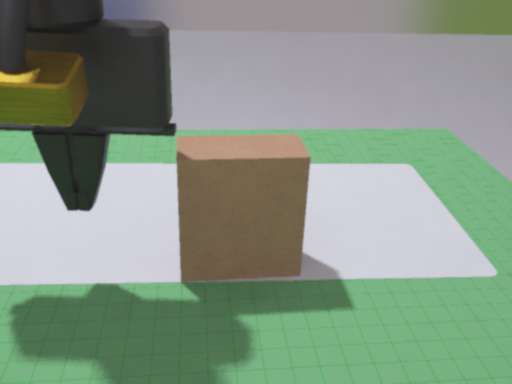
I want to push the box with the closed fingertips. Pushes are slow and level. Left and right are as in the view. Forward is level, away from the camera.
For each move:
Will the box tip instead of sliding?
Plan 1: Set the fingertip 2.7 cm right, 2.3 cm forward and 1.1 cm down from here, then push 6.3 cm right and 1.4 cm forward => No.
